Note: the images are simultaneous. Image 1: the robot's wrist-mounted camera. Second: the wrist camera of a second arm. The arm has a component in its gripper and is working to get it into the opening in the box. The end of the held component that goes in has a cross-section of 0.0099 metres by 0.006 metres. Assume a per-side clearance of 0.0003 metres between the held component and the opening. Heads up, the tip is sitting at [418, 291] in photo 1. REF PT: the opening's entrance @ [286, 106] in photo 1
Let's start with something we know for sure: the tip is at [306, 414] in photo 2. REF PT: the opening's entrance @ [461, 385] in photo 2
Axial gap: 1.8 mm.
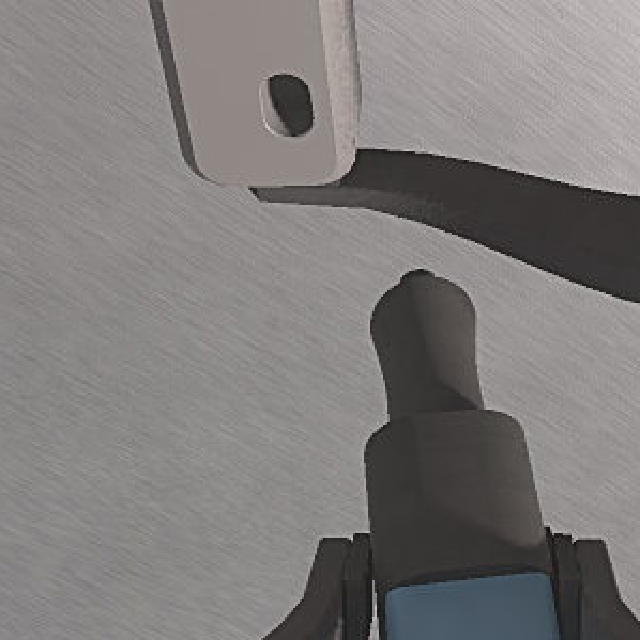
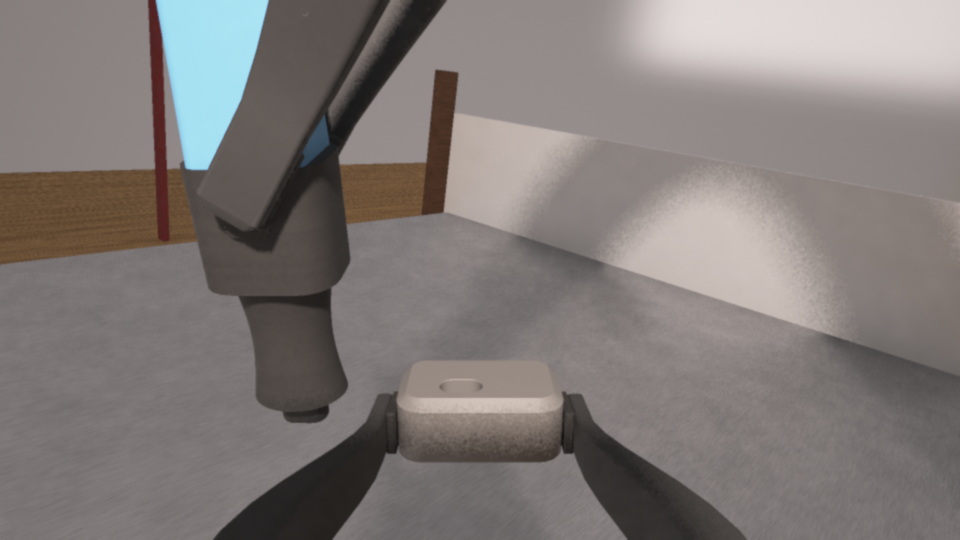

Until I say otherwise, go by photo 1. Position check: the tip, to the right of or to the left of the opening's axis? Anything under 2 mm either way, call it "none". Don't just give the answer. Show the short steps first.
Tip at [418, 291], opening at [286, 106]
Gap along the axis ≈ 1.8 mm
Pushed straight in, it lands at [418, 283]
Its miss has a component of 149.4 px to the right
Scale that way ≈ 7.01 px/mm
Offset = 149.4 / 7.01 = 21.3 mm
Answer: Right
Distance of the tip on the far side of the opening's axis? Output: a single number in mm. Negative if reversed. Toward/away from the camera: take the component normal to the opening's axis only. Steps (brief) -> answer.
Photo 1: tip at [418, 291], opening at [286, 106]
Photo 2: tip at [306, 414], opening at [461, 385]
Let g be the gap along the axis, d the offset away from photo 1's camera, and s the offset to the right in photo 1
s ≈ 21.3 mm
In photo 1 it looks 23.5 mm out along the axis: 0.59 g + 0.81 d - 0.08 s = 23.5
In photo 2 it looks -5.6 mm out along the axis: 0.88 g + 0.09 d - 0.47 s = -5.6
Solving: g = 2.0 mm, d = 29.7 mm
Answer: 29.7
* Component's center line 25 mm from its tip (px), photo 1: [437, 418]
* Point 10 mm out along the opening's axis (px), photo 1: [278, 151]
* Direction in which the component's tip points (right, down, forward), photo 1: [-0.13, -0.66, 0.74]
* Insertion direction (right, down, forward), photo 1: [0.00, -0.65, 0.76]
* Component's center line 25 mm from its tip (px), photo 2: [289, 314]
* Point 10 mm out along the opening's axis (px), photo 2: [460, 348]
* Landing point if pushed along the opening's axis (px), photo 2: [307, 421]
